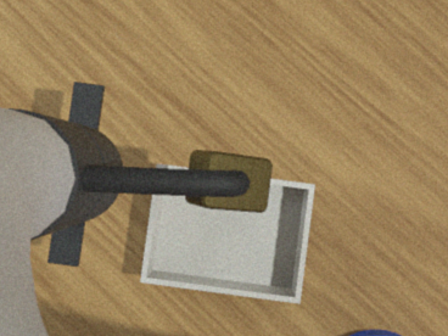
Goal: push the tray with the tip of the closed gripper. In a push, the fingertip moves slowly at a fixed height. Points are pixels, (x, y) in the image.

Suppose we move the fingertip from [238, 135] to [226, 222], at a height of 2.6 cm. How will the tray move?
It slides along with almost no turn.
